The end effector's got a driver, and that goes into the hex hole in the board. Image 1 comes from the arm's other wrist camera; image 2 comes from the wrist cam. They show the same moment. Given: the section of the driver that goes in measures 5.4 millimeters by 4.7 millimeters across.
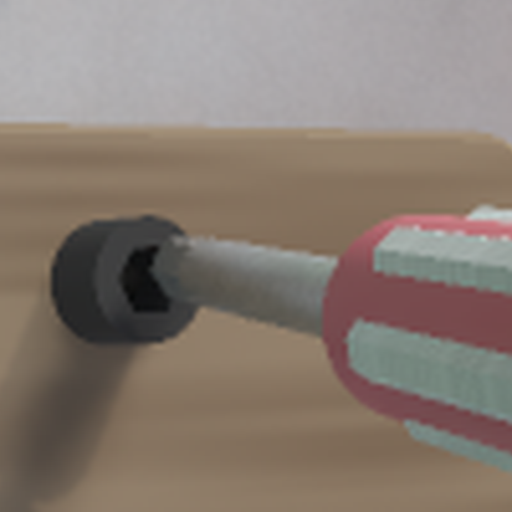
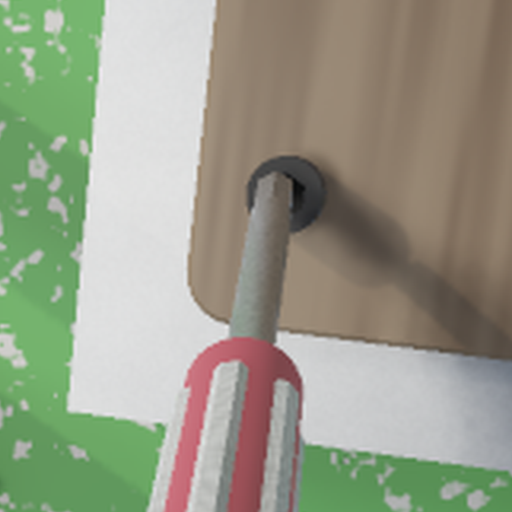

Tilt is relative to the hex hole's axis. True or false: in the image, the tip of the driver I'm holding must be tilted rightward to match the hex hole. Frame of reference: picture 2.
True
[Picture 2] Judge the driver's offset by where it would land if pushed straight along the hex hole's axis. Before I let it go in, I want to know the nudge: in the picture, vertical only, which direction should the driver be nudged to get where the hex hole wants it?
Down
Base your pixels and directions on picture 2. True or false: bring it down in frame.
True
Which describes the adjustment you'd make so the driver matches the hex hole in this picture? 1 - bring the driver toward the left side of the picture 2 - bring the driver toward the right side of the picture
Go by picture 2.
2
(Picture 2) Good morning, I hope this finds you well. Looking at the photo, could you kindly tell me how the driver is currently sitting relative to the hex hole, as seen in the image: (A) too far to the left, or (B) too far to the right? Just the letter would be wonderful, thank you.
A
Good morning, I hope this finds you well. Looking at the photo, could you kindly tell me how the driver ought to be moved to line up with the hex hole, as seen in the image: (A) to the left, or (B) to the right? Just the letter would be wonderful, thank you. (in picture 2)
B
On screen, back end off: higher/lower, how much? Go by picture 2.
Lower, 19°
